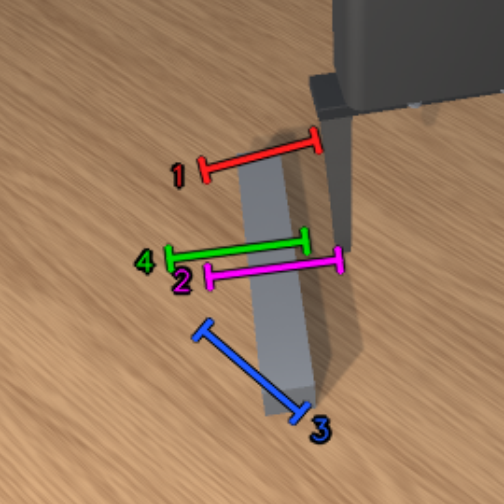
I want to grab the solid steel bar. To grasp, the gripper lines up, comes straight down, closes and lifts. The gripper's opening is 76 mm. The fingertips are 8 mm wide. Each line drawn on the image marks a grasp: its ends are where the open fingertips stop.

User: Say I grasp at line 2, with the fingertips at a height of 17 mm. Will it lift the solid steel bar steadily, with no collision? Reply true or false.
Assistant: true
